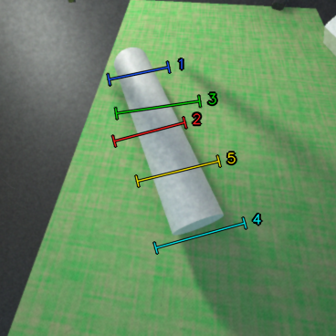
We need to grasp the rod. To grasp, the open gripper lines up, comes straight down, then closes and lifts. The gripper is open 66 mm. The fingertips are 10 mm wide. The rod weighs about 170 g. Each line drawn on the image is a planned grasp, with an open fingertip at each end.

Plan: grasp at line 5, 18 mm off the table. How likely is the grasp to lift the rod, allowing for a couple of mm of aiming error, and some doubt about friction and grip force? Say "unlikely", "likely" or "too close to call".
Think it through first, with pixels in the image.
Open fingertips: (137, 181) and (218, 161)
Way in: clear.
The fingers overlap it by 19 mm from their tips.
Width at the pads: 36 mm
Once gripped, the pads press on it about 5° from head-on.
Weight: about 170 g
Center of mass: (156, 124), 46 mm horizontally from the middle of where it's gripped
The pads can hold that.
Answer: likely
